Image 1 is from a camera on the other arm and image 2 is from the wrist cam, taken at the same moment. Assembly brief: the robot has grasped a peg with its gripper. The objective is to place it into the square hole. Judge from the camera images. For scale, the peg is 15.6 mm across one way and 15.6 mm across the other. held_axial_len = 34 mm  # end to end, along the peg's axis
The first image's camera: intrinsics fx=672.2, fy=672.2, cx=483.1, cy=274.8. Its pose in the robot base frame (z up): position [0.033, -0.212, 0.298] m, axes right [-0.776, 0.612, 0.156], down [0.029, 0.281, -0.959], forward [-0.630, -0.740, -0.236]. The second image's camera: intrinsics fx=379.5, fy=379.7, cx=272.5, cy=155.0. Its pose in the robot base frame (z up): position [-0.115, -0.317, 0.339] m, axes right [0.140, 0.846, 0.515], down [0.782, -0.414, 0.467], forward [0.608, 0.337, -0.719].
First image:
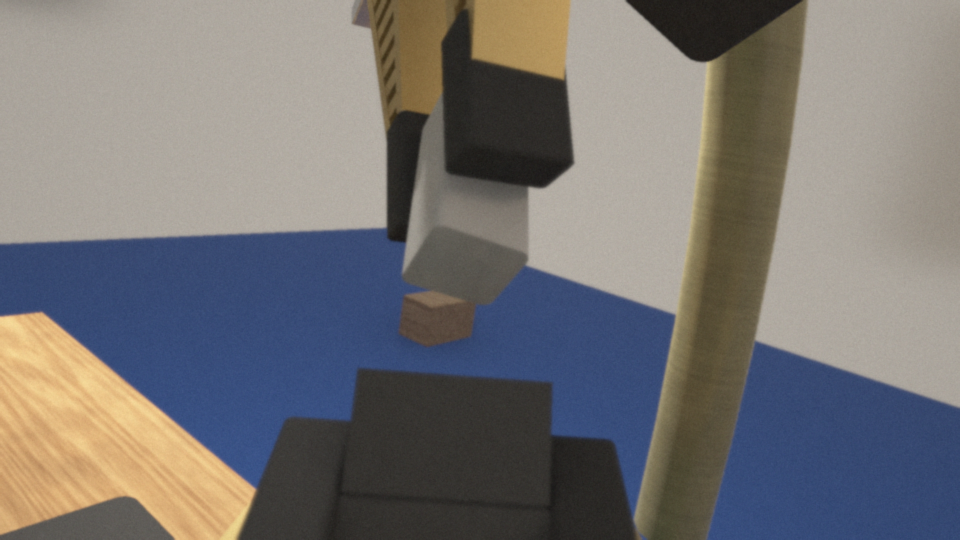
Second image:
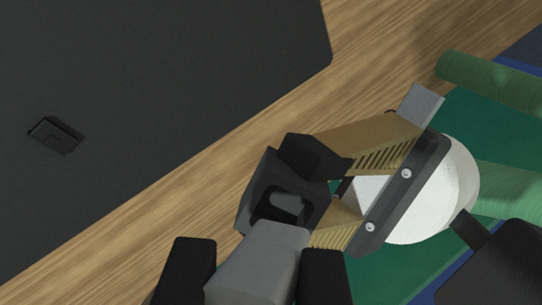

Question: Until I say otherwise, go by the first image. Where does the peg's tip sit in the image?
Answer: [463, 268]
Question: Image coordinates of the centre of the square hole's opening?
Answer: [454, 394]
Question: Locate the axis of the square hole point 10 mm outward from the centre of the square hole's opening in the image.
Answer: [459, 326]
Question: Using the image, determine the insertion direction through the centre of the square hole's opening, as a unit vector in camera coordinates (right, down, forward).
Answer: [-0.06, 0.93, -0.36]
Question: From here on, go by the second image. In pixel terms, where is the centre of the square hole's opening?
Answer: [281, 214]
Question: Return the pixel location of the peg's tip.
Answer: [280, 248]
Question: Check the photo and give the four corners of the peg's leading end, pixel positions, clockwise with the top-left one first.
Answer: [256, 217], [310, 229], [303, 279], [251, 266]
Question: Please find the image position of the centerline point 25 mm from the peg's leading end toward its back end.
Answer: [251, 299]
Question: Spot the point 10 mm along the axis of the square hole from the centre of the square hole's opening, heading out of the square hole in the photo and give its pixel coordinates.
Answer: [281, 231]
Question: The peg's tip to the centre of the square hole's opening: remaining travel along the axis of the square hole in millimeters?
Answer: 19.3 mm
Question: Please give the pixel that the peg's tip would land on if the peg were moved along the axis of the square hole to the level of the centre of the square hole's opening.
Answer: [281, 215]
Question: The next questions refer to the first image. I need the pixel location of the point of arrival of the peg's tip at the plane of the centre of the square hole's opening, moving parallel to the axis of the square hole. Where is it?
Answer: [453, 394]
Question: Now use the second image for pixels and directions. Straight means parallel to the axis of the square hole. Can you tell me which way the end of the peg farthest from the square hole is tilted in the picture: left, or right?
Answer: Left
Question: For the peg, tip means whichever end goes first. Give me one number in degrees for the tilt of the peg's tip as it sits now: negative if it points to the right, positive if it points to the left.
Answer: -14°
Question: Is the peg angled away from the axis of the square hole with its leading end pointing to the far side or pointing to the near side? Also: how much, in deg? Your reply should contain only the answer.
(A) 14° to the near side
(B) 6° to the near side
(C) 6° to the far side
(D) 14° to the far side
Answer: C
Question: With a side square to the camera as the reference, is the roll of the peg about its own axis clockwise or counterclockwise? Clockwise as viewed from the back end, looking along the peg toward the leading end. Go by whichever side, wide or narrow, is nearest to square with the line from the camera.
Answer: Counterclockwise
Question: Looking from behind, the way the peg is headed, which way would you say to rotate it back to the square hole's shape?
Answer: Clockwise.
